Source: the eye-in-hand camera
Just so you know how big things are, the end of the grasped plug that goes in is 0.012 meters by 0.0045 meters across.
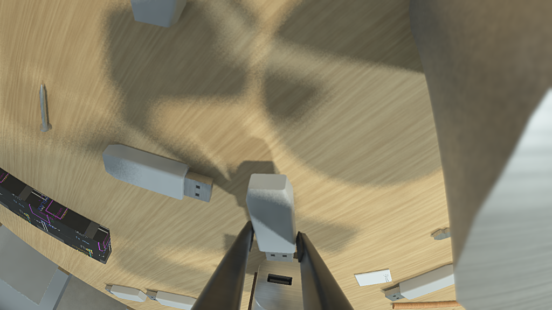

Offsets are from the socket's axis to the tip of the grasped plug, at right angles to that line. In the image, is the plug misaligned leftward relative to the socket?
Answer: Yes

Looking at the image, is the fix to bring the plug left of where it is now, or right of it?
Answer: The fix is to bring it right.

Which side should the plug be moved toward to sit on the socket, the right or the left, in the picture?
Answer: right

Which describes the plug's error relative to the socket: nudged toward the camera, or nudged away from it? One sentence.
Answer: It's nudged away from the camera.

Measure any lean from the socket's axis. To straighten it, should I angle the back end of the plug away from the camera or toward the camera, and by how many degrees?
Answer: Away from the camera, 3.6 degrees

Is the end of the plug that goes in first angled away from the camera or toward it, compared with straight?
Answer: away

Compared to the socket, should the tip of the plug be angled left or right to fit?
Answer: Left.

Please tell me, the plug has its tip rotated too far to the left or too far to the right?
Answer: Too far to the right.
